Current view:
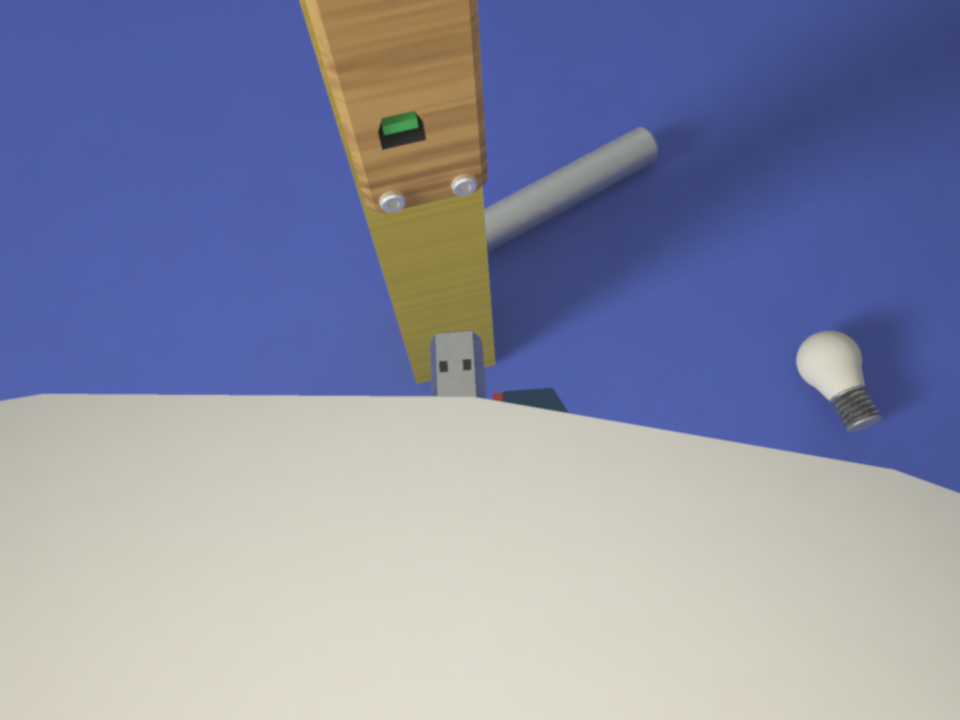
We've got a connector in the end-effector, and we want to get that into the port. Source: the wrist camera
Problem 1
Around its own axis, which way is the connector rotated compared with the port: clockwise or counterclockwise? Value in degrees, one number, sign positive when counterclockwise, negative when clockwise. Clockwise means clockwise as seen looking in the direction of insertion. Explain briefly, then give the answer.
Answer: Across its tip, its midline runs from (430, 343) to (481, 339)
Matched to the port, that would run from (430, 342) to (481, 339)
So it's rolled about 1° counterclockwise
Final answer: +1
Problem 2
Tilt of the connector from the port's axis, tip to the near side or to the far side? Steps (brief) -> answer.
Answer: Tip at (455, 341)
10 mm back along its center line: (458, 401)
If it were straight, that would be at (471, 398)
The difference has a component of 1.1 px to the far side
At about 2.64 px/mm, that's 1.1 / 2.64 = 0.4 mm
Its rear end leans asin(0.4 / 10) = 2° that way, so its tip points to the near side
Final answer: near side
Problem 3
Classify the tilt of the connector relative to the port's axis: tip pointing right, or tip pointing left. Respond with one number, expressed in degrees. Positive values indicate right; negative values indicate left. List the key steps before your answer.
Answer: Tip at (455, 341)
10 mm back along its center line: (458, 401)
If it were straight, that would be at (471, 398)
The difference has a component of 12.6 px left
At about 6.66 px/mm, that's 12.6 / 6.66 = 1.9 mm
Its rear end leans asin(1.9 / 10) = 11° that way, so its tip points right
Final answer: +11
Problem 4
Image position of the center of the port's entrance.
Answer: (401, 130)
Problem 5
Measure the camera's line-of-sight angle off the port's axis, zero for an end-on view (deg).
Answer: 46°
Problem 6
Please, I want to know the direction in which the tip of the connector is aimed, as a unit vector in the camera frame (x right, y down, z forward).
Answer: [-0.05, -0.92, 0.39]
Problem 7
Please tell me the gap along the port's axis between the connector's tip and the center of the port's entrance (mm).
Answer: 44.8 mm
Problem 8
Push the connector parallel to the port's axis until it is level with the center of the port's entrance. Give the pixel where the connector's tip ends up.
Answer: (400, 130)
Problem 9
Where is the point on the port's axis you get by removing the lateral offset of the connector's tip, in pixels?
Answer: (456, 340)
